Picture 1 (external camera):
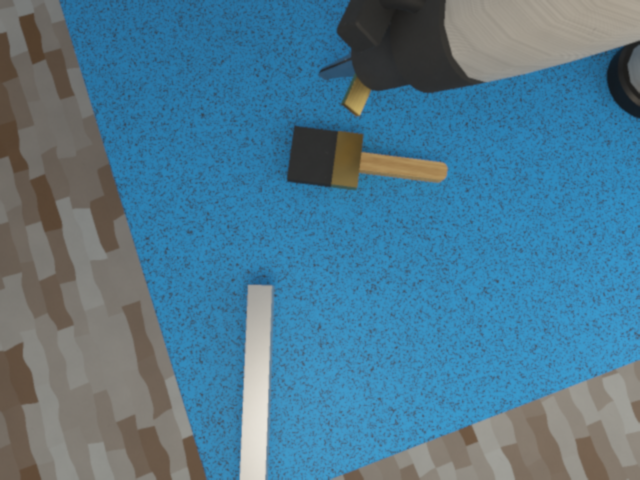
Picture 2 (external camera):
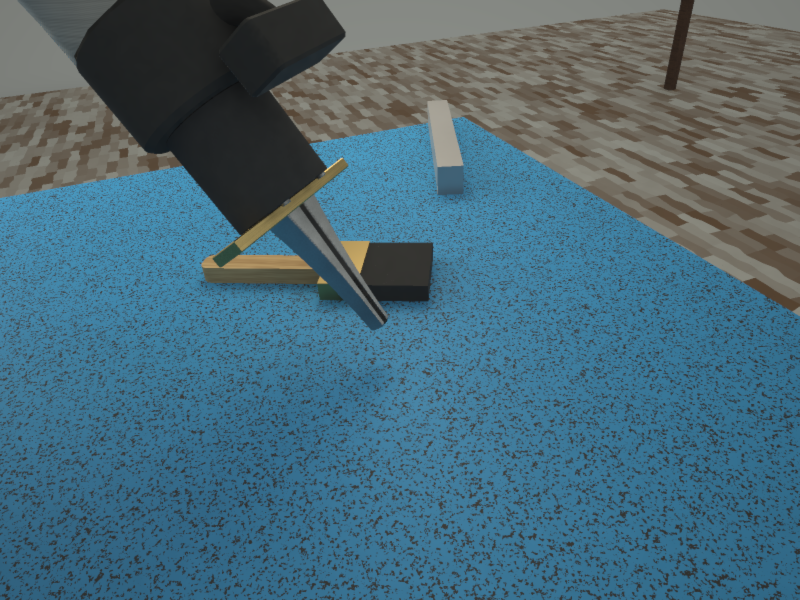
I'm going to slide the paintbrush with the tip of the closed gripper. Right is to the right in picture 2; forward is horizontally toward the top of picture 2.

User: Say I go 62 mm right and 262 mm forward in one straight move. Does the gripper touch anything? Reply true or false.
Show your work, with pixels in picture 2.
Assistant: Path of the gripper's tip: [381, 324] to [456, 150]
Height above the table: 21 mm to 21 mm
After 211 mm, a finger hits the solid steel bar at [437, 166].
Answer: true
